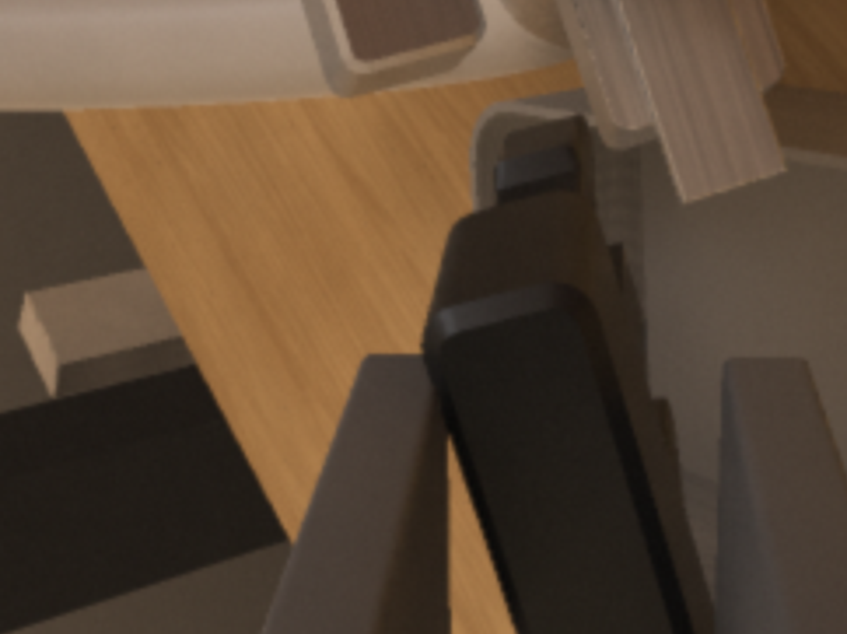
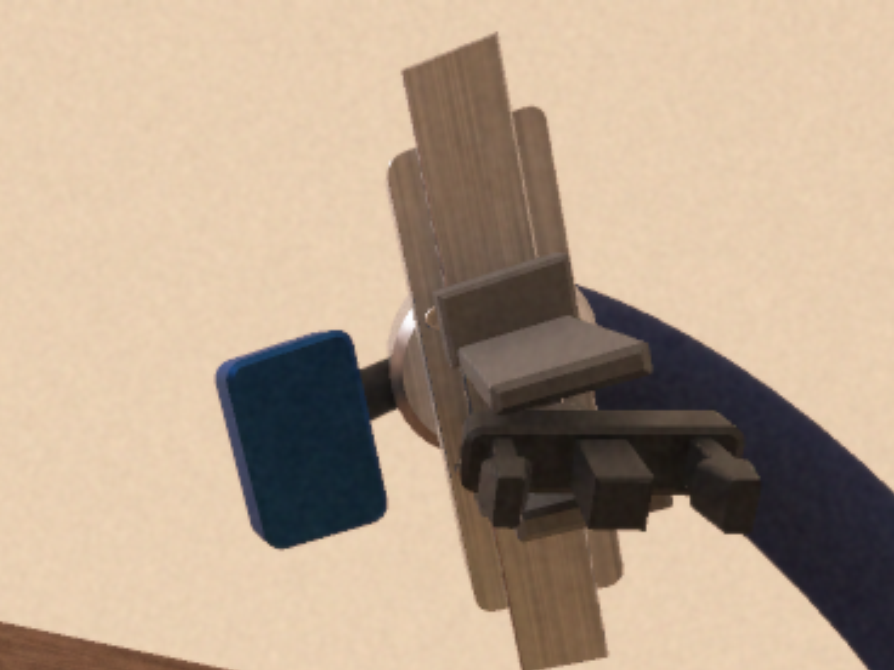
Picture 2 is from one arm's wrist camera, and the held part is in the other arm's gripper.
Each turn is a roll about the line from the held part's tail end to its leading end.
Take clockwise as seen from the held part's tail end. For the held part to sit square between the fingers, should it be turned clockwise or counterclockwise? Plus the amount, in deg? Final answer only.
clockwise, 16 deg

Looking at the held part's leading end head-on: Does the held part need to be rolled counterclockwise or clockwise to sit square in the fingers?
counterclockwise

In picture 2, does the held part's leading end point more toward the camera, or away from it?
toward

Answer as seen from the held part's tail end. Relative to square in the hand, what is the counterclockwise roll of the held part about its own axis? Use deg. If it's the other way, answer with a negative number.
16

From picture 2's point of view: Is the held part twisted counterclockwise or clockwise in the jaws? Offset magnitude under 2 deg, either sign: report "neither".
clockwise
